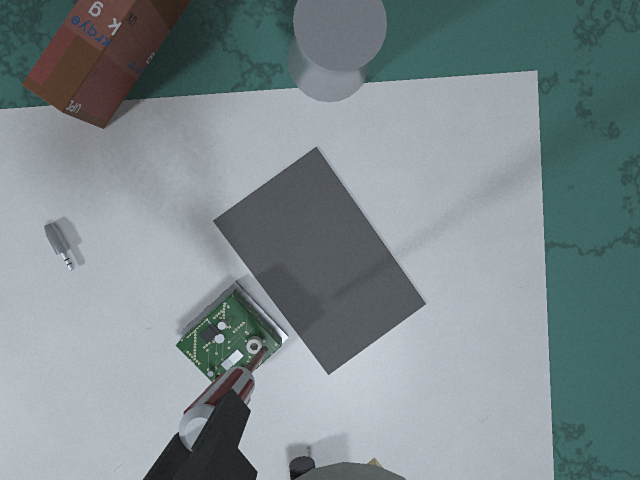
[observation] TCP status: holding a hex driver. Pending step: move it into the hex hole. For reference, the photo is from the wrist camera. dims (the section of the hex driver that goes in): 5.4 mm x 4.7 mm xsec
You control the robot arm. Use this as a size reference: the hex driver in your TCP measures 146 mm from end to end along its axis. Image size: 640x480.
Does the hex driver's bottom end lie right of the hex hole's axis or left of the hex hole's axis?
Right
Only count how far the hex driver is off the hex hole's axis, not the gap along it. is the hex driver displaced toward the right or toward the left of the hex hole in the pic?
toward the right
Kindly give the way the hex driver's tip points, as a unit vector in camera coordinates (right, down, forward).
[0.03, 0.04, 1.00]
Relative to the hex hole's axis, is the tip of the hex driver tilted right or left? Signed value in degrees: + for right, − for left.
7
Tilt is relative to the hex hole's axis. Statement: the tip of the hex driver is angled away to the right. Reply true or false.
true
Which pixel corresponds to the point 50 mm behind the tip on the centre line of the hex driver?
(250, 367)
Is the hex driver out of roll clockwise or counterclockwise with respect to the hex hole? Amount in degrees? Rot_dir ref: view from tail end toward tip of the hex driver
Unclear from this view: somewhere between 7° clockwise and 23° counterclockwise. I'd look again from closer, or from another side.
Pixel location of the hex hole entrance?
(254, 346)
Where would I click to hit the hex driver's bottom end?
(264, 349)
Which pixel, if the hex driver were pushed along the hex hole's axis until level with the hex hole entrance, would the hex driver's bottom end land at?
(264, 347)
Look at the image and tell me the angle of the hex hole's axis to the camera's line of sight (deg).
19°
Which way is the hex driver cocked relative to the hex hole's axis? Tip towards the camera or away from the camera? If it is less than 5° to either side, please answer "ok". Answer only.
Away
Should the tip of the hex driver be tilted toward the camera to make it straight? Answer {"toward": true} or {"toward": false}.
{"toward": true}
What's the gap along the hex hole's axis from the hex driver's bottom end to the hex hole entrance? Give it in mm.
4.7 mm
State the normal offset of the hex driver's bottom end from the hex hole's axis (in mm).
7.3 mm
